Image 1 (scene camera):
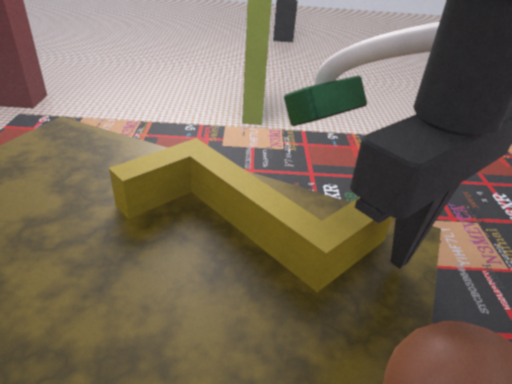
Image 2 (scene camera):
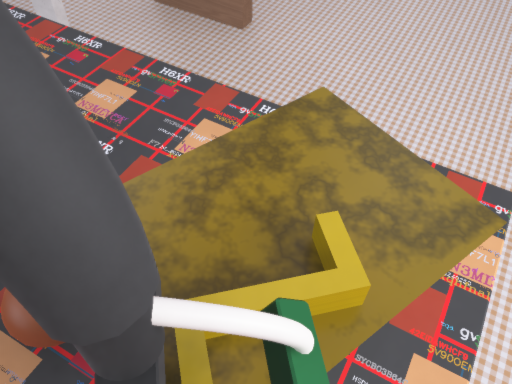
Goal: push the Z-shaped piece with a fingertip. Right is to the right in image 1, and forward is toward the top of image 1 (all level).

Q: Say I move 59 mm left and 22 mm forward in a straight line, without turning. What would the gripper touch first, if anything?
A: The Z-shaped piece
